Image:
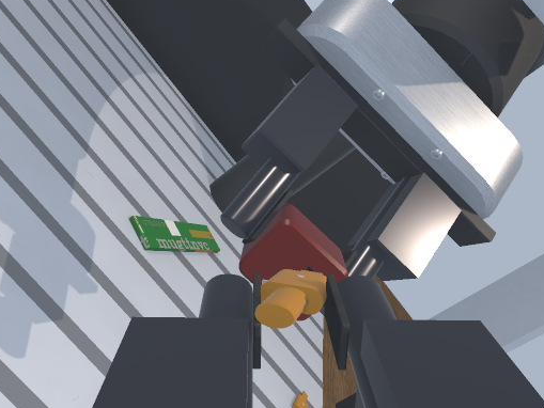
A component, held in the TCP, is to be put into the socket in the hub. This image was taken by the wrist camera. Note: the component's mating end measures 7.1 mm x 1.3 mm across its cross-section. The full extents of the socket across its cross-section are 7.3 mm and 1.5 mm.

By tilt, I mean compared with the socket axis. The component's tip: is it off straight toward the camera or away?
Away, by 14°.
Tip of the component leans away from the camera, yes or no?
Yes
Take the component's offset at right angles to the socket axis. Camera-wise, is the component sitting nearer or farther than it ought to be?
nearer
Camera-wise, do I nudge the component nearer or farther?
farther
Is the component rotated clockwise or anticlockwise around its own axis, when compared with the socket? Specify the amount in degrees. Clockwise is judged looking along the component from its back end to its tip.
Anticlockwise, 38 degrees
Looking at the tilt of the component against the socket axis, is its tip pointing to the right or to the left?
Right
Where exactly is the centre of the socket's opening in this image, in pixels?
(314, 275)
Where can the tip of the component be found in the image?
(311, 273)
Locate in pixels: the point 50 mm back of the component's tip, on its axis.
(282, 307)
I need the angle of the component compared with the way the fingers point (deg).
22 degrees
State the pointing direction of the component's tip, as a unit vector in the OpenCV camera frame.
[0.25, -0.07, 0.96]
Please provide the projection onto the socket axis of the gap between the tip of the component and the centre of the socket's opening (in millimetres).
11 mm
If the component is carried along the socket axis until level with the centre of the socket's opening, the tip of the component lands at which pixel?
(310, 261)
